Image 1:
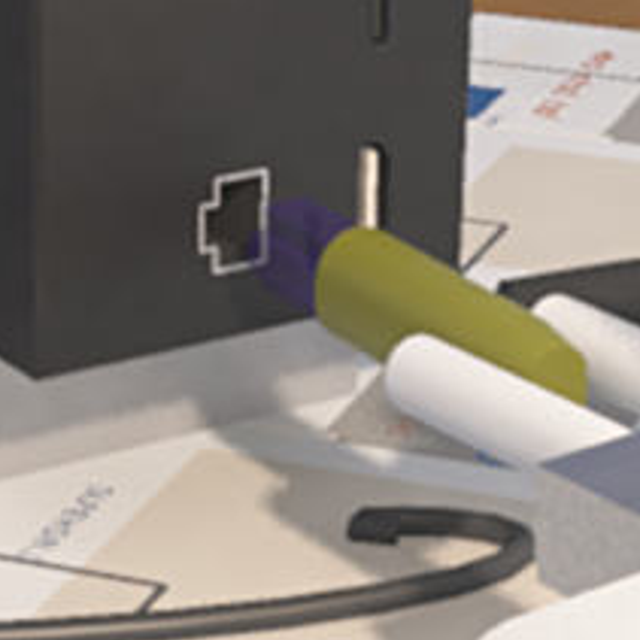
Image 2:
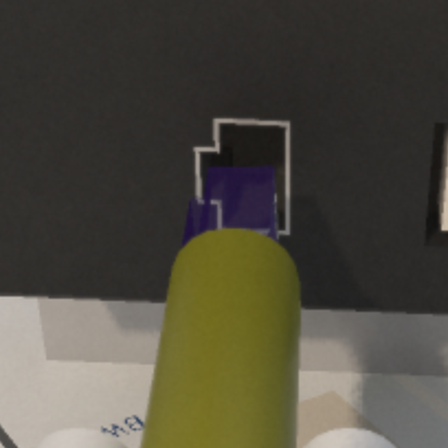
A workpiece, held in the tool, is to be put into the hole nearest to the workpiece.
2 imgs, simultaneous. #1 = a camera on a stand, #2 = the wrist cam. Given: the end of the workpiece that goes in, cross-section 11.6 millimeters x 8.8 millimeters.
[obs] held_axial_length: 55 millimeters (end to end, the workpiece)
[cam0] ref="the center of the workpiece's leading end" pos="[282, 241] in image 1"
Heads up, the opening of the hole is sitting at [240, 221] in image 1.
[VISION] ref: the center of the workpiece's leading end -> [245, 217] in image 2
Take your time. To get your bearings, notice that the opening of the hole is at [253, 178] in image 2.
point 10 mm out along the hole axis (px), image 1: [282, 242]

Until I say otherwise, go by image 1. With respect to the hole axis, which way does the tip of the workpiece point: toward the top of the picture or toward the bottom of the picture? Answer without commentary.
up

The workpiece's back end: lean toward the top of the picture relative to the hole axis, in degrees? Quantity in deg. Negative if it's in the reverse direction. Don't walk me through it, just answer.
-2
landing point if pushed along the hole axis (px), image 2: [252, 176]

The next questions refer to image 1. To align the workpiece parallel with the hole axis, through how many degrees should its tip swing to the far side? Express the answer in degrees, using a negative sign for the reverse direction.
3
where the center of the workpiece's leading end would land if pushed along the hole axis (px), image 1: [239, 220]
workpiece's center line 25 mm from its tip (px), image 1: [398, 307]
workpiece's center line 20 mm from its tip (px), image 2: [234, 325]
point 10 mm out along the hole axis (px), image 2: [246, 218]

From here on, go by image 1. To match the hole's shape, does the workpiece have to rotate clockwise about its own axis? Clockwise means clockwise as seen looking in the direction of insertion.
yes

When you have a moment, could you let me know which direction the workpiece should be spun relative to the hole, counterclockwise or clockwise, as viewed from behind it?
Clockwise
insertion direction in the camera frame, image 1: [-0.57, -0.36, 0.74]
